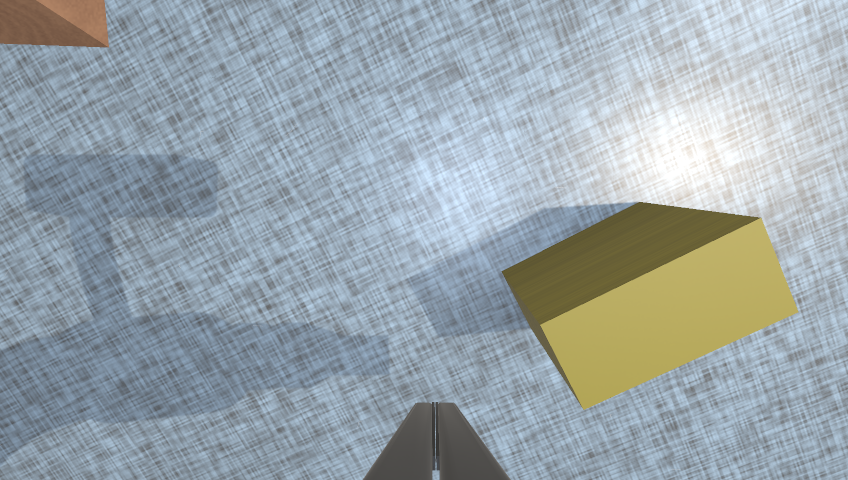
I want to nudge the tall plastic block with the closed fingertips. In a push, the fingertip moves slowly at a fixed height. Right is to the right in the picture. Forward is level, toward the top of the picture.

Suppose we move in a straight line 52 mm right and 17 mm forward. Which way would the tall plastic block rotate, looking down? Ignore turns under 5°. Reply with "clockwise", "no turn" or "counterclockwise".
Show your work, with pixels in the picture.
The push goes from (435, 407) to (589, 363).
In the picture, it goes mostly right.
The center of mass is at (616, 287). Projected to the push's height, it's at (649, 307).
The push's line passes below the center of mass.
Pushing right, below the center of mass, turns it counterclockwise.
Answer: counterclockwise

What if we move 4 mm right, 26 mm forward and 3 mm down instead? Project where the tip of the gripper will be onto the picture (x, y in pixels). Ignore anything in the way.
(446, 332)

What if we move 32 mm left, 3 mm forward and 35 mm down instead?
(360, 352)

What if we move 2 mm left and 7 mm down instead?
(428, 396)

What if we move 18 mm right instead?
(487, 408)
